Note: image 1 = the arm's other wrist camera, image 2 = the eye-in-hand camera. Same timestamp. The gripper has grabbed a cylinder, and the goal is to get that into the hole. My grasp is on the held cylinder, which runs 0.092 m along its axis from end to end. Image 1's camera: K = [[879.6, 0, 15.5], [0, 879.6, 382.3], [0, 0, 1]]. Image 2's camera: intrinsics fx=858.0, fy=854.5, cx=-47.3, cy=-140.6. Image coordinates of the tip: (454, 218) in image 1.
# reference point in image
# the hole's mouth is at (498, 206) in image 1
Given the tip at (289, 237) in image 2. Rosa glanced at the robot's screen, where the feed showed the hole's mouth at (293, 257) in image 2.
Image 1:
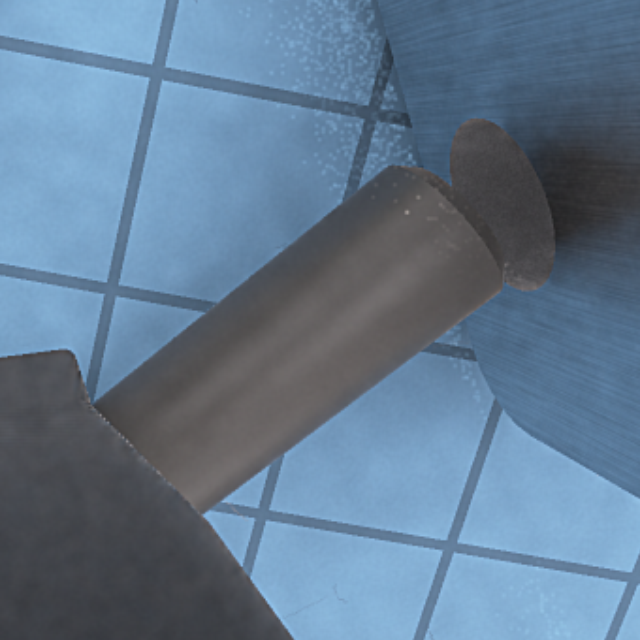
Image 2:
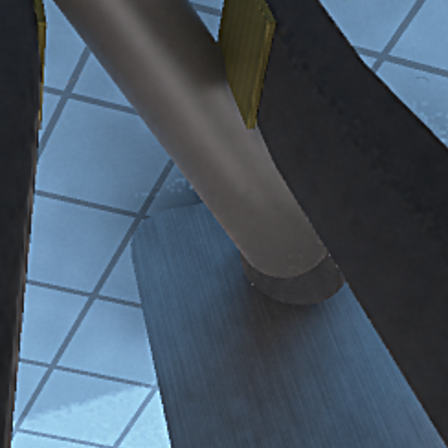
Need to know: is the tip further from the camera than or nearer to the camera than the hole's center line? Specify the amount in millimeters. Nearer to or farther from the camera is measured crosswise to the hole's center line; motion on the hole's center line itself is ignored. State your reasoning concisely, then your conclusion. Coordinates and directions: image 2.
Image 2: tip at (289, 237), hole at (293, 257)
Image 1: tip at (454, 218), hole at (498, 206)
Let g be the gap along the axis, d the offset away from image 2's camera, and s the offset to the right in image 2
s ≈ -0.2 mm
In image 2 it looks 3.9 mm out along the axis: 0.6 g + 0.8 d = 3.9
In image 1 it looks 4.8 mm out along the axis: 0.91 g + 0.36 d - 0.19 s = 4.8
Solving: g = 4.7 mm, d = 1.4 mm
Final answer: further, 1.4 mm
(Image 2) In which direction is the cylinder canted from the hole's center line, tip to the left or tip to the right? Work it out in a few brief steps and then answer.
Tip at (289, 237)
50 mm back along its center line: (182, 86)
If it were straight, that would be at (266, 61)
The difference has a component of 86.7 px to the left
At about 5.44 px/mm, that's 86.7 / 5.44 = 15.9 mm
Its rear end leans asin(15.9 / 50) = 19° that way, so its tip points to the right
Final answer: right
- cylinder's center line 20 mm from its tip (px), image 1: (320, 323)
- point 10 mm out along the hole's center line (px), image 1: (416, 237)
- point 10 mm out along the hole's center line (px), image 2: (289, 226)
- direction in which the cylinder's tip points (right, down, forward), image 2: [0.56, 0.75, 0.36]
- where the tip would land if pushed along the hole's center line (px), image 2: (291, 252)
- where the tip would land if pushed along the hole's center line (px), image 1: (491, 204)
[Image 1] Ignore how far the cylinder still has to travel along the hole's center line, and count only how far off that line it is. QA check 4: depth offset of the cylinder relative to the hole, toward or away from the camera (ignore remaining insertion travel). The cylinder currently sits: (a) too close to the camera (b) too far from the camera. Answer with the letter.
b
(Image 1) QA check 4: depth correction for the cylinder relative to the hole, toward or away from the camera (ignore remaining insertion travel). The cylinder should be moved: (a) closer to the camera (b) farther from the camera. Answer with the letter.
a
